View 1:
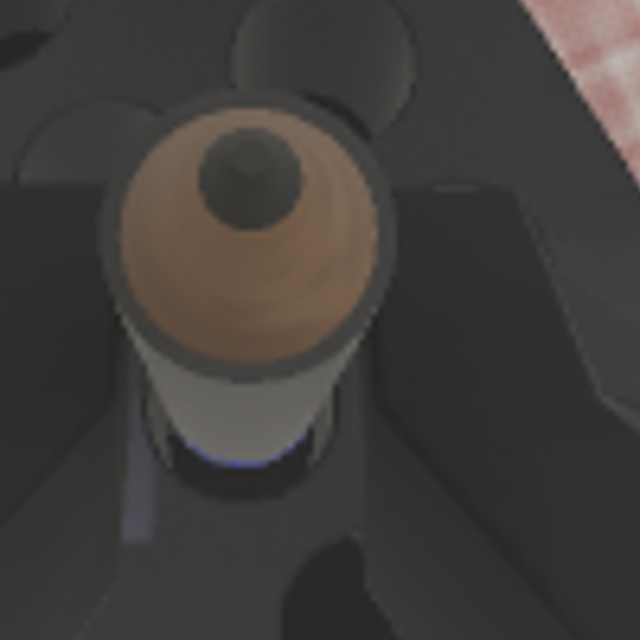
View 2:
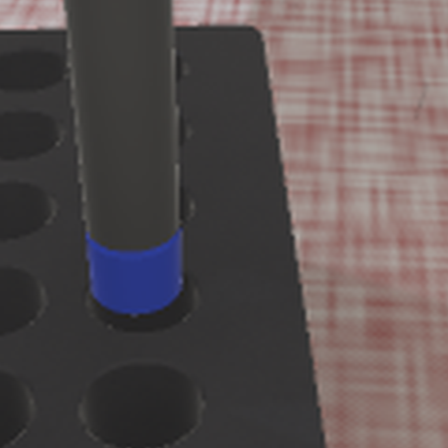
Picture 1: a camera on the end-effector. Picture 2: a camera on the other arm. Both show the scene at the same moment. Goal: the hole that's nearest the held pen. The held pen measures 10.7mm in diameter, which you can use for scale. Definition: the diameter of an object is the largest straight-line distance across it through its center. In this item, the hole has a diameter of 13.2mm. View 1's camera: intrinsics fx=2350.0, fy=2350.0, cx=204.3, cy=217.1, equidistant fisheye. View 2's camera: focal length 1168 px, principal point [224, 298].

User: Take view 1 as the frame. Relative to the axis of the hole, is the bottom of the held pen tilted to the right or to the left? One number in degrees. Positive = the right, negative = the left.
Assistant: 0
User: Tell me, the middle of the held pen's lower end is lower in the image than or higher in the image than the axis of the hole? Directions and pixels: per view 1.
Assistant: Higher
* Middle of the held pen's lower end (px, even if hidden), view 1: [241, 392]
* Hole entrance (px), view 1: [240, 407]
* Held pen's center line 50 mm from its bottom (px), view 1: [244, 323]
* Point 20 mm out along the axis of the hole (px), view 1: [240, 386]
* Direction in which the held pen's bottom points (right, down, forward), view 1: [0.01, 0.14, 0.99]
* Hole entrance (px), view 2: [142, 293]
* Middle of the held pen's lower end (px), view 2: [137, 290]
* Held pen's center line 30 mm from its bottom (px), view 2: [122, 64]
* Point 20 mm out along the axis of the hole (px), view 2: [134, 152]
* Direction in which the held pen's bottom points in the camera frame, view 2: [0.00, 0.76, 0.65]
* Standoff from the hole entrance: 1 mm
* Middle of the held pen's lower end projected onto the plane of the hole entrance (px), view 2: [137, 297]
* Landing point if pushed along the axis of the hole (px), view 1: [241, 393]
